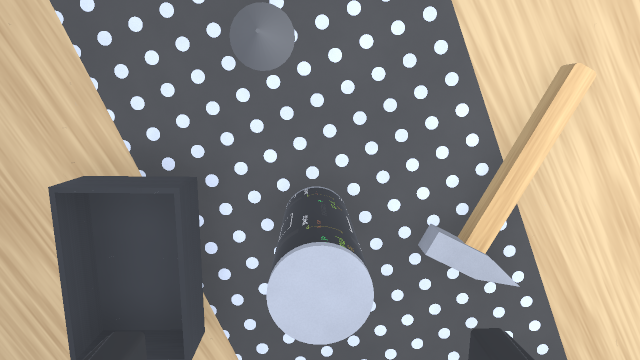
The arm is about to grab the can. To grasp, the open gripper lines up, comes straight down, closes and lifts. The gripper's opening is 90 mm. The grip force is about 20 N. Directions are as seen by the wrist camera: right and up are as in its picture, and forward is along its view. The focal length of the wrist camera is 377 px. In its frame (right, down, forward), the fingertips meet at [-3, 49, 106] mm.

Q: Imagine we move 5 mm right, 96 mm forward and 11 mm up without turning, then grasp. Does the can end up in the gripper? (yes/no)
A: yes

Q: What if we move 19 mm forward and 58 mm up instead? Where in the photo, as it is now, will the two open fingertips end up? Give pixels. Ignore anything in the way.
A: [173, 154] and [446, 155]

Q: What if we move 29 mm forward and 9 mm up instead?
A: [185, 292] and [436, 291]

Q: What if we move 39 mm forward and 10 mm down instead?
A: [194, 335] and [428, 333]

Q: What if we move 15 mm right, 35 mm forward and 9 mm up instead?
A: [229, 290] and [470, 288]
